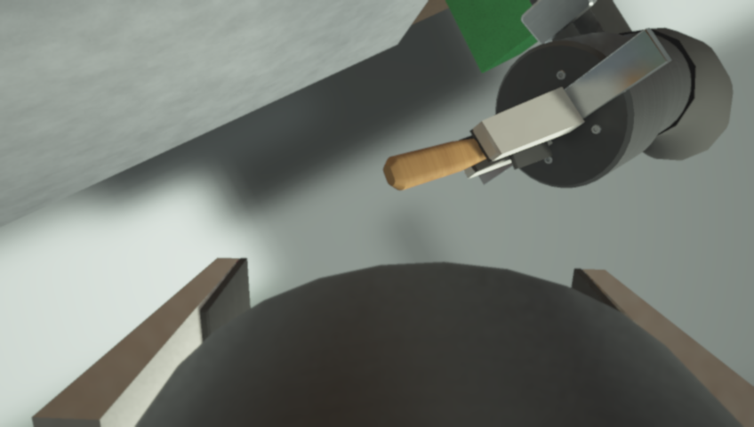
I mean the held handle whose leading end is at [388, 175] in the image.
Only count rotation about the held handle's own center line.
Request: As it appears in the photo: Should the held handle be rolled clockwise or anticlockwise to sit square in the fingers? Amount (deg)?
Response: 11° anticlockwise
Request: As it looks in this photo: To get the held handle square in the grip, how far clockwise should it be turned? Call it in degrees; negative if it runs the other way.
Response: -11
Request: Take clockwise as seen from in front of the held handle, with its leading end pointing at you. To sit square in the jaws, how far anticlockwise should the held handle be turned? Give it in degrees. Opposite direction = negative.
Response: 11
